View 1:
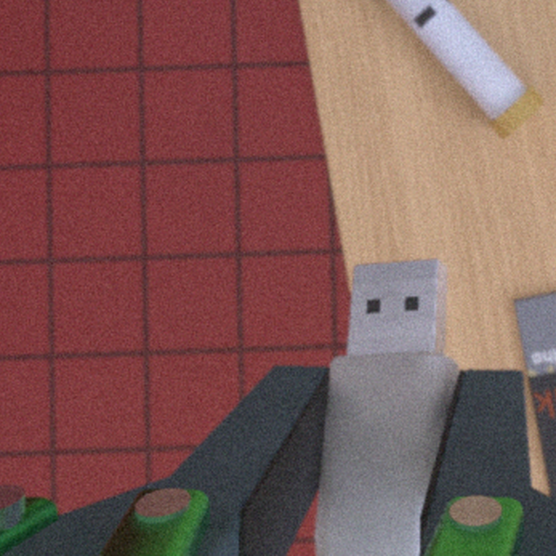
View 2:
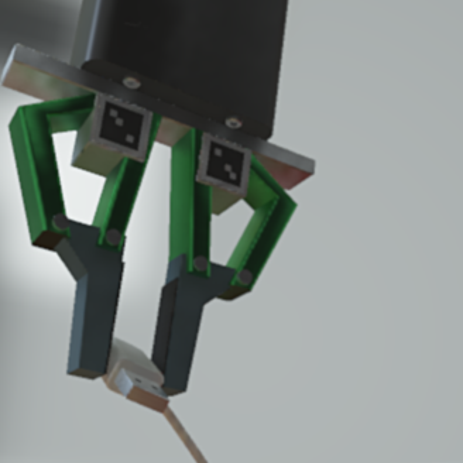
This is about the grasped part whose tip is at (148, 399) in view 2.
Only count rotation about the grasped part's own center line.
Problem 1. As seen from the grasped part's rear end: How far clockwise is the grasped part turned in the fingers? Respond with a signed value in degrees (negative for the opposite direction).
-11

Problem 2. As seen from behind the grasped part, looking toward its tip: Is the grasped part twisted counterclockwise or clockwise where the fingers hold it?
Counterclockwise

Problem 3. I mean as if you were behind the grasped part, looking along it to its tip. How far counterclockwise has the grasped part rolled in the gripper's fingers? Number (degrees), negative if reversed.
11

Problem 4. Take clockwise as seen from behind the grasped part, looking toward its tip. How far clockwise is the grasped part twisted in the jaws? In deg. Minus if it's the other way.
-11
